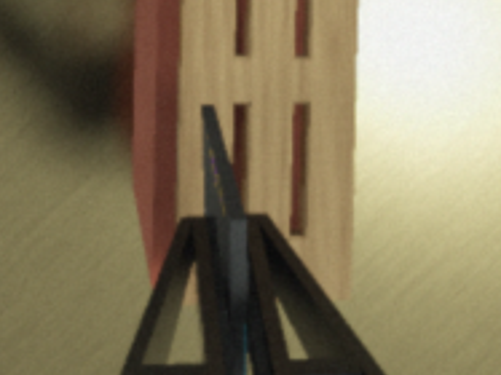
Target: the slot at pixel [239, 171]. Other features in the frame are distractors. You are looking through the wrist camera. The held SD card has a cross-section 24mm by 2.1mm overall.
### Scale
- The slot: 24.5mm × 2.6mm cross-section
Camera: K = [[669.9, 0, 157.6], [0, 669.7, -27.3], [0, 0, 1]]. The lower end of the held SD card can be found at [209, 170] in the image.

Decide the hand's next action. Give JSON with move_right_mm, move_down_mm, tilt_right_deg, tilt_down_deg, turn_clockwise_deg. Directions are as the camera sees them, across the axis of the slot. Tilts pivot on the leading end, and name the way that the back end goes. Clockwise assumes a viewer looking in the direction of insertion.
{"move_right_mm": 7.2, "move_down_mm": 3.3, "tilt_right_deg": 4, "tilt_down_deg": -12, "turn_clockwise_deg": 4}
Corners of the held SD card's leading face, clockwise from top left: [201, 104], [214, 103], [216, 234], [204, 235]
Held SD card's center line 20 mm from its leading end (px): [225, 246]
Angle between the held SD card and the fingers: 8 degrees
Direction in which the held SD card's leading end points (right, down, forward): [-0.04, -0.23, 0.97]
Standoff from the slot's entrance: 9.1 mm
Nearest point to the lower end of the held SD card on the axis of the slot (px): [251, 189]
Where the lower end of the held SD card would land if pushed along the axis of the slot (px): [200, 154]
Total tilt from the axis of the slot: 12 degrees
